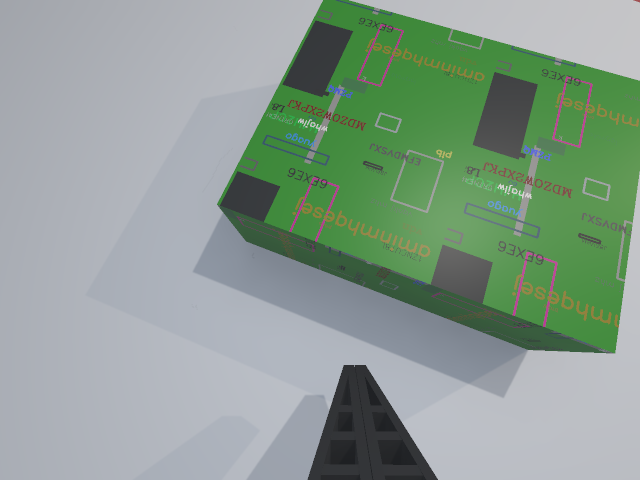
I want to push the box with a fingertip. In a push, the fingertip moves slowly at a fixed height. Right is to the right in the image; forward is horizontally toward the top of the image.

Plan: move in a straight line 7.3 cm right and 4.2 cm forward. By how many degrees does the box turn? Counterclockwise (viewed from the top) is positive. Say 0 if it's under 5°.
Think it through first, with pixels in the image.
The push goes from (354, 377) to (543, 259).
In the image, it goes mostly right.
The center of mass is at (426, 171). Projected to the push's height, it's at (432, 161).
The push's line passes below the center of mass.
Pushing right, below the center of mass, turns it counterclockwise.
Answer: 22
